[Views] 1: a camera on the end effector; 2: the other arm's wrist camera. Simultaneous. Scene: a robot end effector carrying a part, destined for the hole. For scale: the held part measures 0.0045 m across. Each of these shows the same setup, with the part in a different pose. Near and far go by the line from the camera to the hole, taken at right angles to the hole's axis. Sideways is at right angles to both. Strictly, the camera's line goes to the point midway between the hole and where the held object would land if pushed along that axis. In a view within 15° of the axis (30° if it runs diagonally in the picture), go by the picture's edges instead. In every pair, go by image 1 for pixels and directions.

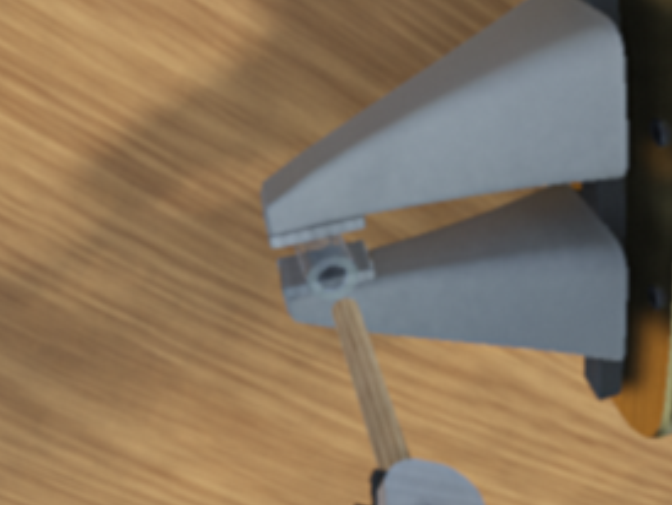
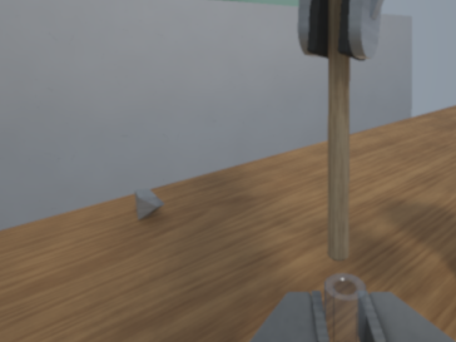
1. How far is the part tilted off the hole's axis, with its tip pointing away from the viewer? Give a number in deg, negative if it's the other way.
1
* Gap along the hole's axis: 7 mm

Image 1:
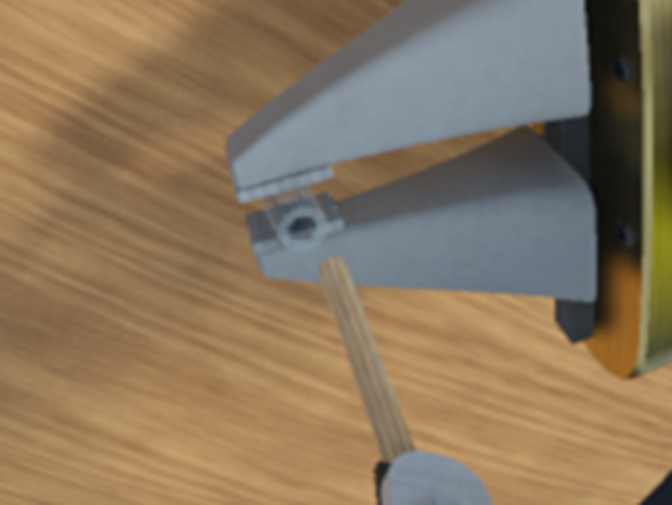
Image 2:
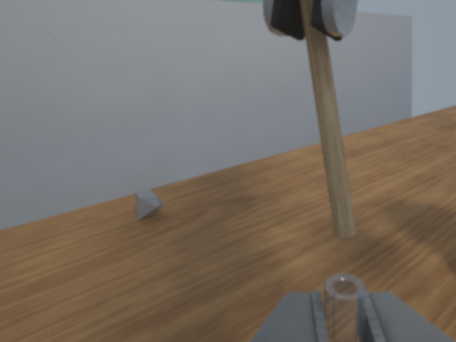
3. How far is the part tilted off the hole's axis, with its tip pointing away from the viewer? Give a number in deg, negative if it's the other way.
-7
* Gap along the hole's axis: 12 mm
